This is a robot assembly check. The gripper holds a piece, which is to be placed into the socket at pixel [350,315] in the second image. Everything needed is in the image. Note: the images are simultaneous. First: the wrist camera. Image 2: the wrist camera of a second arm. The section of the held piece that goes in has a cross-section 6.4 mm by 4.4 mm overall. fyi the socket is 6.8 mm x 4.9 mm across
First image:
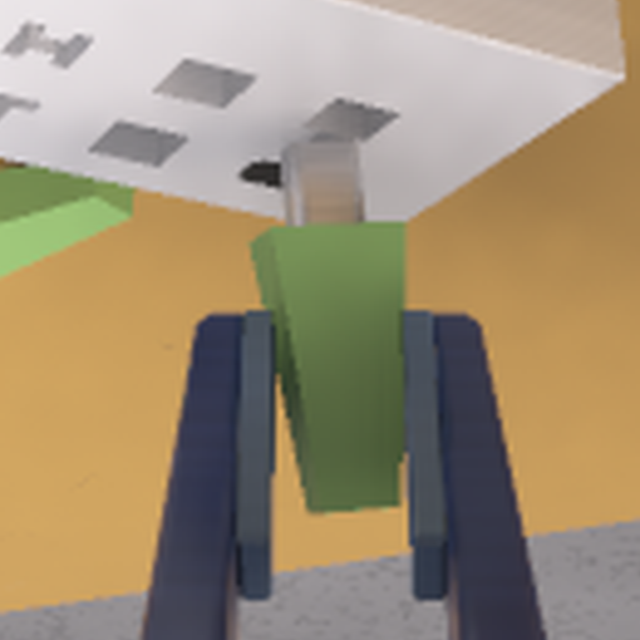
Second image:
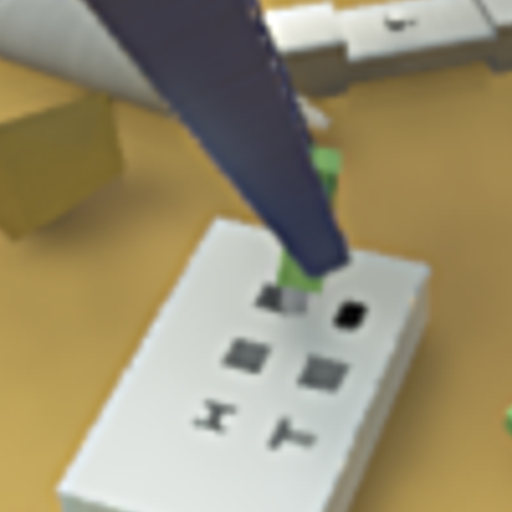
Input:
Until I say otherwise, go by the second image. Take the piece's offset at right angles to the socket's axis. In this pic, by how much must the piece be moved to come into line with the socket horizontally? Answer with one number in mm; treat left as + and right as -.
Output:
-9 mm

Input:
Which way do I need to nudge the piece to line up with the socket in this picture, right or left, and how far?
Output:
Right, 9 mm

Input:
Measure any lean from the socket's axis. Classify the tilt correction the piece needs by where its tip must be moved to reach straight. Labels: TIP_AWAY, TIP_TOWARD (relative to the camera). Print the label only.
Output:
TIP_AWAY

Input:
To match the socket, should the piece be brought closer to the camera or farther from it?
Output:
Closer

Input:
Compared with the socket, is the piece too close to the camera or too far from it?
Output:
Too far

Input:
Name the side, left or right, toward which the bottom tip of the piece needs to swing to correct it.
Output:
right
